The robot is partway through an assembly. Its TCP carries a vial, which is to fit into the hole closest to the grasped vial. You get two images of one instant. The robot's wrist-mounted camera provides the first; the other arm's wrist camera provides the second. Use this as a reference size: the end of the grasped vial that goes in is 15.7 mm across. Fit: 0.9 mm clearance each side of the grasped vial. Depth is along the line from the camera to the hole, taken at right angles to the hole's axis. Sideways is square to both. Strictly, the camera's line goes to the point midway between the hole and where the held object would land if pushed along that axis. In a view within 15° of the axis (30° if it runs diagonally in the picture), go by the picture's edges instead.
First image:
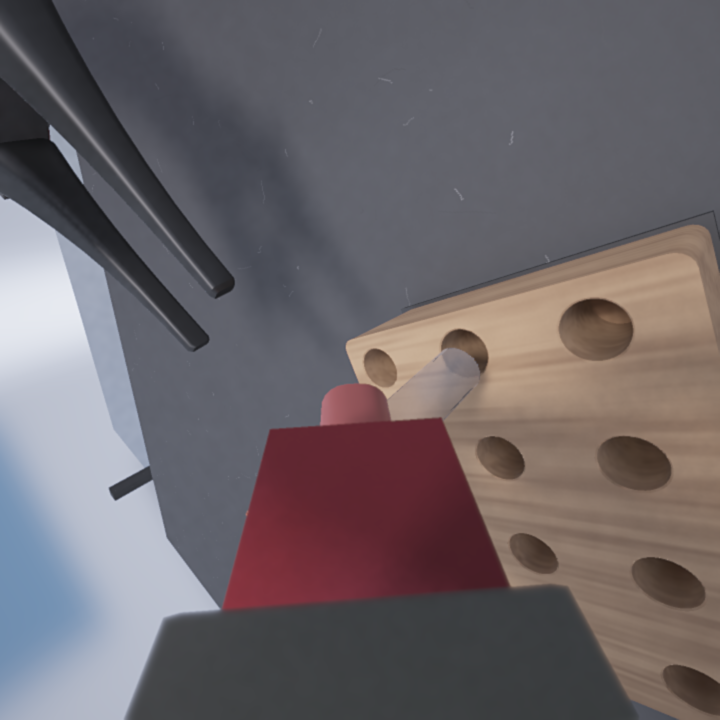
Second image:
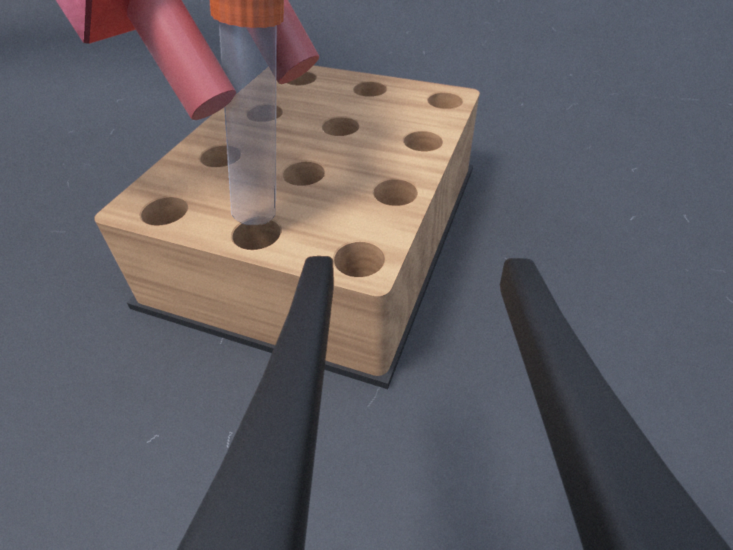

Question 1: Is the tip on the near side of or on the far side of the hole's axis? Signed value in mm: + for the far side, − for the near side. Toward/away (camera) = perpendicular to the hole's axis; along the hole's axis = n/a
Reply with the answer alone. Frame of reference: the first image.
0
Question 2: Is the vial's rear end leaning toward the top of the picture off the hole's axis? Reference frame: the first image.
No
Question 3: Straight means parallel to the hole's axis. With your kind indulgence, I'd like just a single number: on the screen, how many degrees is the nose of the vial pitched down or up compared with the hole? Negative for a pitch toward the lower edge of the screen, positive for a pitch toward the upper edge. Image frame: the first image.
+4°
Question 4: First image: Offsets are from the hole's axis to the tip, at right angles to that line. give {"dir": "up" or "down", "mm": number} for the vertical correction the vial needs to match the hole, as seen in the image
{"dir": "up", "mm": 3}
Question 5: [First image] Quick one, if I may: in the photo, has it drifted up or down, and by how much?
Down, 3 mm
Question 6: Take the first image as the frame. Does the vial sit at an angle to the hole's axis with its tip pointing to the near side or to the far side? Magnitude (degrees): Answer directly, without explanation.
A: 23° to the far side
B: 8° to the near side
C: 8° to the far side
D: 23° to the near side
B
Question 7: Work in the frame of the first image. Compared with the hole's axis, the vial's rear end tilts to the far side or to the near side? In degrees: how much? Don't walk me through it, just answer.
8° to the far side
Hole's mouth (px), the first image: (462, 354)
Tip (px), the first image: (459, 367)
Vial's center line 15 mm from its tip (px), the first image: (434, 392)
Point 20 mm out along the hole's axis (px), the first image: (432, 377)
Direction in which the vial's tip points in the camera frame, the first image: [0.66, -0.49, 0.57]
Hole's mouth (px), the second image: (256, 232)
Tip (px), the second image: (253, 214)
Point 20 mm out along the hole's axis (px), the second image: (246, 188)
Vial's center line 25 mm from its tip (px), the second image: (251, 151)
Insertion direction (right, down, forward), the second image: [0.02, 0.70, 0.71]
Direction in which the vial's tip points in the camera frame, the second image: [-0.12, 0.75, 0.65]
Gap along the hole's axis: 6 mm
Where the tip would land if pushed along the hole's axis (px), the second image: (256, 227)
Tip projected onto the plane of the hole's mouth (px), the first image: (468, 360)
